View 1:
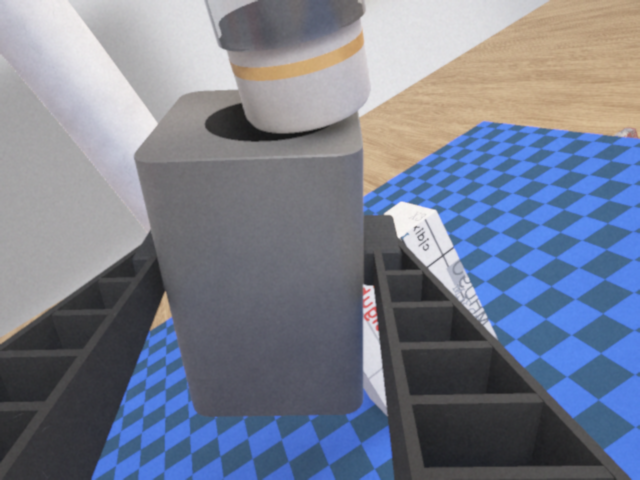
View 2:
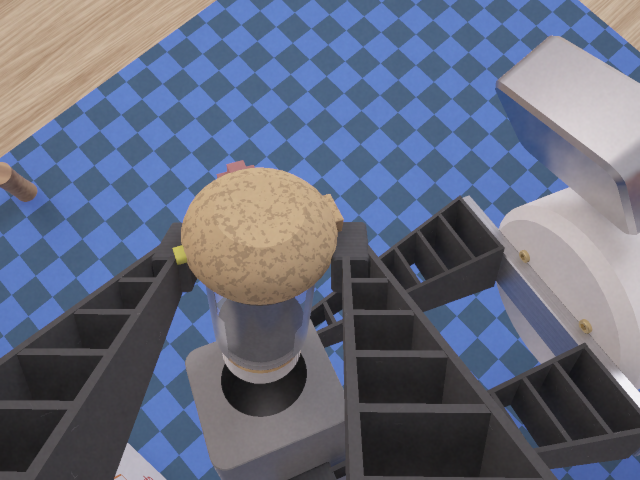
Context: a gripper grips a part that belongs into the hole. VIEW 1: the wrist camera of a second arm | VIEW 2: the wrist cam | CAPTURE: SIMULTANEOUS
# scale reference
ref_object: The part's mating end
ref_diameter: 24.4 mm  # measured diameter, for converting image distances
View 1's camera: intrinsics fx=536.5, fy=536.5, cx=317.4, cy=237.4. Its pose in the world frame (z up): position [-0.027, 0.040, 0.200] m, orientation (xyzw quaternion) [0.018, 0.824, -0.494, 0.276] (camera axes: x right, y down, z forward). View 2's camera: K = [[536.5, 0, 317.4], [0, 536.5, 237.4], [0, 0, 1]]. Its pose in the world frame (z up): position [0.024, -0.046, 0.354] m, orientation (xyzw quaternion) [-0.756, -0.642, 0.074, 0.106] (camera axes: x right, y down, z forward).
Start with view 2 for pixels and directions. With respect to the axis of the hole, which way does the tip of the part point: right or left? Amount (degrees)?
Left, 5 degrees
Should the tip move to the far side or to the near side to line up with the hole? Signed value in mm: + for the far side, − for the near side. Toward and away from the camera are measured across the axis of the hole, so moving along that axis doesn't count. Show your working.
View 2: tip at [261, 346], hole at [263, 374]
View 1: tip at [309, 104], hole at [271, 117]
Let g be the gap along the axis, d the offset away from view 2's camera, and s the offset to the right in view 2
s ≈ 1.6 mm
In view 2 it looks 8.4 mm out along the axis: 0.47 g + 0.88 d - 0.01 s = 8.4
In view 1 it looks 1.8 mm out along the axis: 0.95 g - 0.06 d - 0.31 s = 1.8
Solving: g = 2.9 mm, d = 8.0 mm
Answer: -8.0
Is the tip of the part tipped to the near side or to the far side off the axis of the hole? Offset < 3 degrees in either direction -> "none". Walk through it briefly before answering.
If it were straight, the part would be seen about 31° from end-on
It's seen about 23° from end-on
Its rear end leans 31 - 23 = 8° to the near side, so its tip points to the far side
Answer: Far side
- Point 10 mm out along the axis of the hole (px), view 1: [266, 66]
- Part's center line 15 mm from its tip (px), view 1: [291, 25]
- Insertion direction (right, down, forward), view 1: [0.04, 0.85, 0.52]
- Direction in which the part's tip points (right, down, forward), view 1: [0.20, 0.80, 0.57]
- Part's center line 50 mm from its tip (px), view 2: [260, 261]
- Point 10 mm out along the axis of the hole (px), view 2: [259, 358]
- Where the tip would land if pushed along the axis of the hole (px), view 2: [262, 351]
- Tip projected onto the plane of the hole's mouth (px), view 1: [309, 119]
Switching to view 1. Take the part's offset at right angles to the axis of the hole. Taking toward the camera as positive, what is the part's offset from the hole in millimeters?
2.9 mm
